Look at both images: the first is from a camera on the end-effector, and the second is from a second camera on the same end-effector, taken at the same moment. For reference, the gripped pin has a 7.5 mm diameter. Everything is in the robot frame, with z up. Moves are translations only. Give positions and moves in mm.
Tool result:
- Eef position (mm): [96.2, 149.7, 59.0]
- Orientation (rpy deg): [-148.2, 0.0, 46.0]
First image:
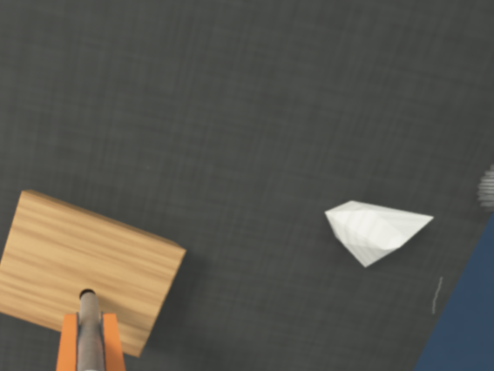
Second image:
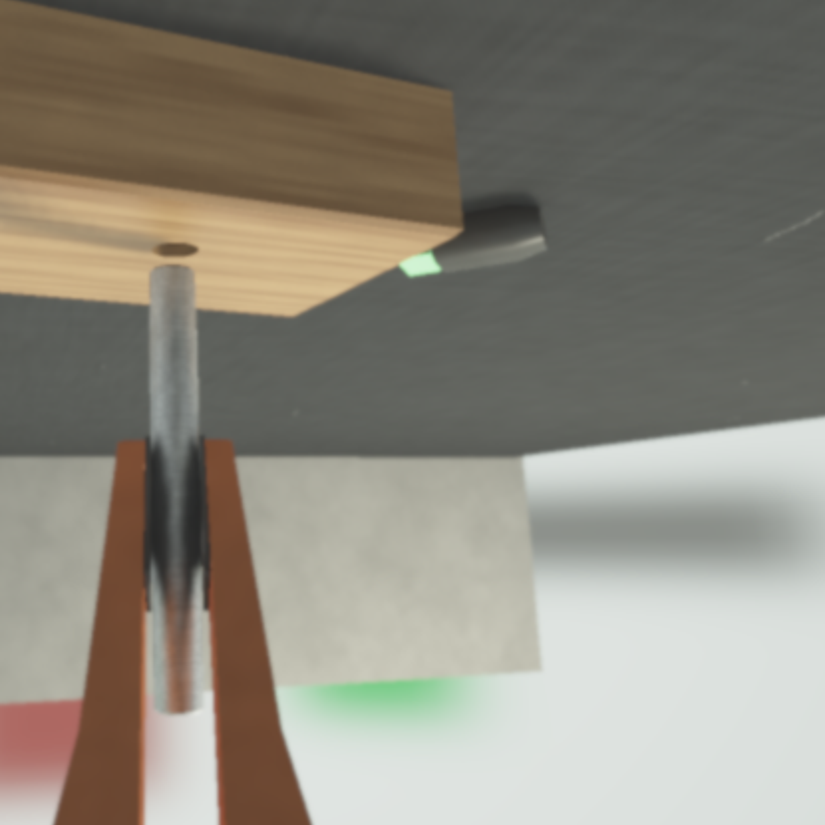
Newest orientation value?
[-148.2, 0.0, 46.0]
